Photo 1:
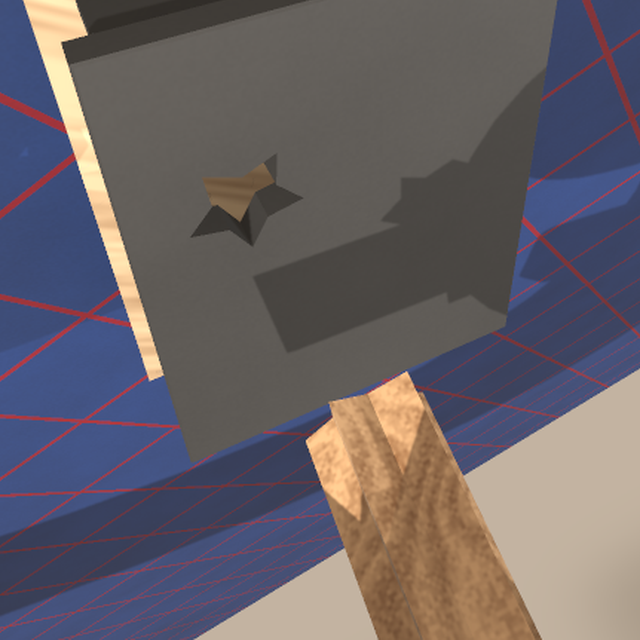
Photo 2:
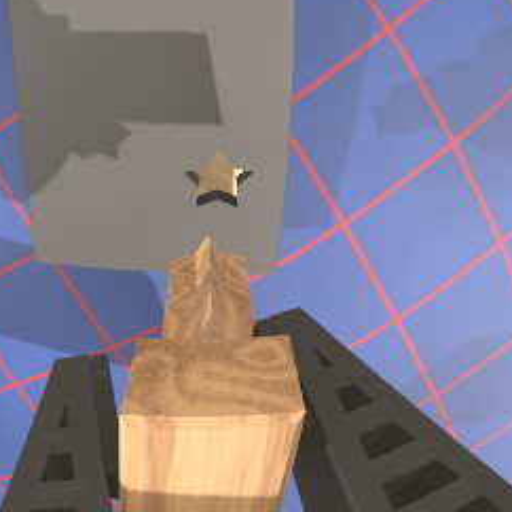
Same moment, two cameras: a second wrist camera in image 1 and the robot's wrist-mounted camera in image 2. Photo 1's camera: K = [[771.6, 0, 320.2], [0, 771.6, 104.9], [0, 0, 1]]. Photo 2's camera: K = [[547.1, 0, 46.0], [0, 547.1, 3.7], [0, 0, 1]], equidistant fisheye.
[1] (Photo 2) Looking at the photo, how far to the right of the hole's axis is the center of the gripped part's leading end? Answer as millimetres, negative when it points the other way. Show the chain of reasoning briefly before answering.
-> Tip at (207, 268), hole at (217, 182)
Gap along the axis ≈ 34.9 mm
Pushed straight in, it lands at (212, 182)
Its miss has a component of 5.5 px to the left
Scale that way ≈ 4.02 px/mm
Offset = 5.5 / 4.02 = 1.4 mm
=> -1.4
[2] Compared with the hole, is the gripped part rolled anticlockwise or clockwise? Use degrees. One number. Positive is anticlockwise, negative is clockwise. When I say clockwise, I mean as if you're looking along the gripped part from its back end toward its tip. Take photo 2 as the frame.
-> 2
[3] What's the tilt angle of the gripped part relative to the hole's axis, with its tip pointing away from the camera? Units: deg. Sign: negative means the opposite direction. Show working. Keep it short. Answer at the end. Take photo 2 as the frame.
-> Tip at (207, 268)
50 mm back along its center line: (206, 458)
If it were straight, that would be at (179, 497)
The difference has a component of 34.9 px nearer to the camera
At about 3.96 px/mm, that's 34.9 / 3.96 = 8.8 mm
Its back end leans asin(8.8 / 50) = 10° that way, so its tip points further from the camera
=> 10
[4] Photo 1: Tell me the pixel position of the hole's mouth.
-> (245, 203)
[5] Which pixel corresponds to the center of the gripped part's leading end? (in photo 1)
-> (366, 408)
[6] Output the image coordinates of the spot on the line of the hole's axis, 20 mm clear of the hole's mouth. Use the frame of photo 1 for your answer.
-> (300, 309)
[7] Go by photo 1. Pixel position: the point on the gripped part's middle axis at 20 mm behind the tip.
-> (454, 613)
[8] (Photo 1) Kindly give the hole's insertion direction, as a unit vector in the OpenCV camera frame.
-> [-0.40, -0.55, 0.73]
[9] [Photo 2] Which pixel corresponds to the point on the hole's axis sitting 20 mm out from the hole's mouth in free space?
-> (216, 226)
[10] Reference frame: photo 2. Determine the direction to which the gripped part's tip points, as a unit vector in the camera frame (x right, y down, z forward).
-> [0.26, 0.00, 0.97]
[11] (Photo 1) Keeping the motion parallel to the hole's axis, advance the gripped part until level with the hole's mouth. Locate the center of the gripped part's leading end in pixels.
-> (255, 200)
